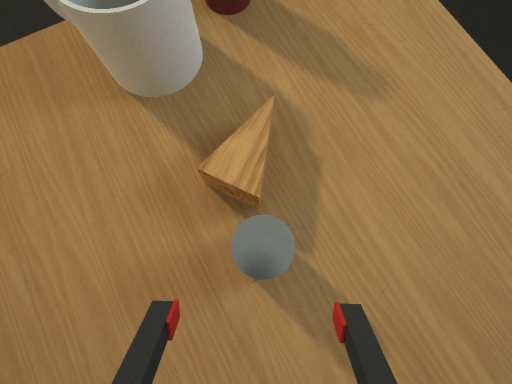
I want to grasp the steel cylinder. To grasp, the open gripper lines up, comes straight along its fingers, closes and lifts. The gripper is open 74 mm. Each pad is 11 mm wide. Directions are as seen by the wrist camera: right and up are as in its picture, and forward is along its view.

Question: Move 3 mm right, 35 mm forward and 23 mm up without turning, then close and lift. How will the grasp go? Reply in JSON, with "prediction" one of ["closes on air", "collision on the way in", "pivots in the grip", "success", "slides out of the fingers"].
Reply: {"prediction": "success"}
